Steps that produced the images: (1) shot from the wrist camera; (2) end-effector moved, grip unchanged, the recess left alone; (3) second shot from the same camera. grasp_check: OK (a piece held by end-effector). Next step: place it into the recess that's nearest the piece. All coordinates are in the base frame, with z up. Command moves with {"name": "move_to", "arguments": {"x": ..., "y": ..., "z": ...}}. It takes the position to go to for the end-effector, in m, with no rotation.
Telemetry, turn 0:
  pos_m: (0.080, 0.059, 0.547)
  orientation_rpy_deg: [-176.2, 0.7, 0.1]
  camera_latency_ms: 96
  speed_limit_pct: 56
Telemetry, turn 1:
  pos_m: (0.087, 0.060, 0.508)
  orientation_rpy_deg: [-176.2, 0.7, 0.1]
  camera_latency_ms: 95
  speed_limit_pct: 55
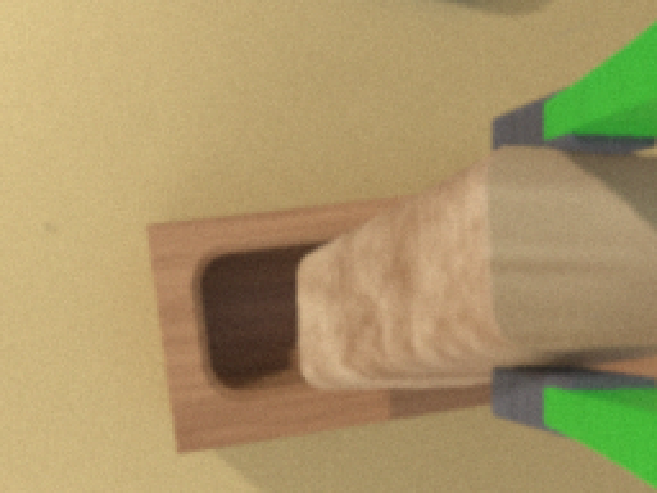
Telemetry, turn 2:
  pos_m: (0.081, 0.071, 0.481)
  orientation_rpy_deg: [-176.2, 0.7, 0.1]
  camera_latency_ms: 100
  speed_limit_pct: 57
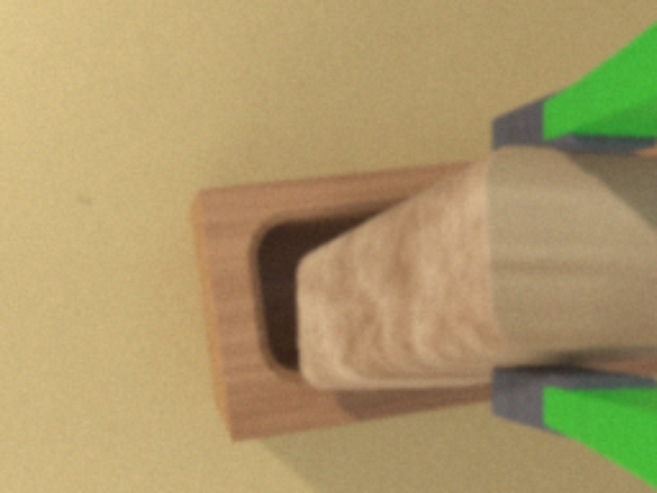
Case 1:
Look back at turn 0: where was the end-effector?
(0.080, 0.059, 0.547)

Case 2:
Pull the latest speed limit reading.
57%

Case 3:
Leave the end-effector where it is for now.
{"name": "move_to", "arguments": {"x": 0.081, "y": 0.071, "z": 0.481}}
